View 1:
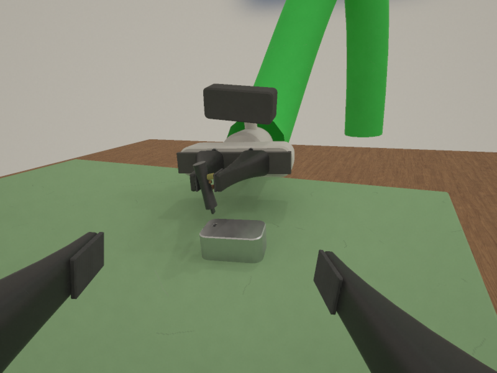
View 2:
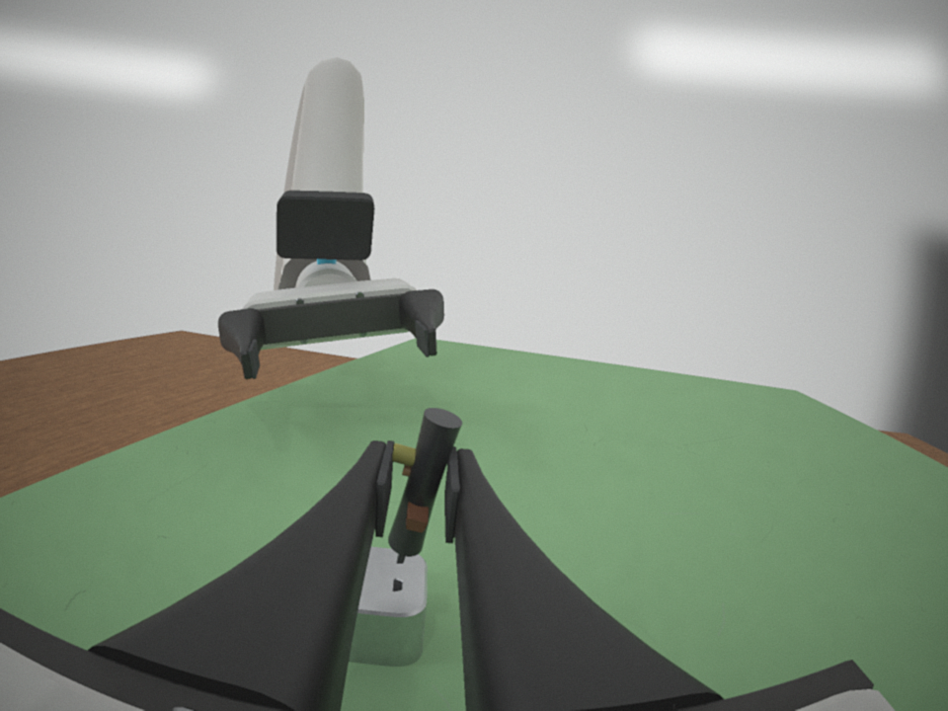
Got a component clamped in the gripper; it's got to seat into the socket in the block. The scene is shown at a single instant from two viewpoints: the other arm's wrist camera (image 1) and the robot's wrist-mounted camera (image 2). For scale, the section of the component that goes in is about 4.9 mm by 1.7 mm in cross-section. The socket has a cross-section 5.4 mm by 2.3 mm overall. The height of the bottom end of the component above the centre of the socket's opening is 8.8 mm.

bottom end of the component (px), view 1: (213, 213)
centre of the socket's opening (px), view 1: (214, 225)
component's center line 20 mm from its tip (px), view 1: (205, 186)
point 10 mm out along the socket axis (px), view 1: (213, 212)
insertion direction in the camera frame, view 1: [0.05, 0.94, 0.32]
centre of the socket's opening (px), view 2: (397, 585)
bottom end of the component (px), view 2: (400, 558)
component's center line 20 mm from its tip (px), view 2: (422, 486)
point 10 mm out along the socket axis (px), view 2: (399, 552)
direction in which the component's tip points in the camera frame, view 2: [-0.29, 0.94, 0.16]
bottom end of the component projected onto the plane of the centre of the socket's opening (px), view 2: (398, 588)
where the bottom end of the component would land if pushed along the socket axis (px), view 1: (214, 224)

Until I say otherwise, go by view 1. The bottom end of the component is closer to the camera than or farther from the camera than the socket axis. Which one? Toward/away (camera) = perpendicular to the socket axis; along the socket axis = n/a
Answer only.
farther

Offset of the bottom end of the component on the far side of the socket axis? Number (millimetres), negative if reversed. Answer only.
1.2

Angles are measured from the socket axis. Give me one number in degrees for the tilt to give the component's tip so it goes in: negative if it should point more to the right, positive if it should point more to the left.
+10°

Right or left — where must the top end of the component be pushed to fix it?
It must be pushed to the right.

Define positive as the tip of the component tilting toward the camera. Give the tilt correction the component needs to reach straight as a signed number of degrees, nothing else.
-4

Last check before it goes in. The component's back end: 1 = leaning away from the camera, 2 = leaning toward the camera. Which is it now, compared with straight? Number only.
1

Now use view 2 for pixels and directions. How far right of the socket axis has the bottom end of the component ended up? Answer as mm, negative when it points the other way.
0.3
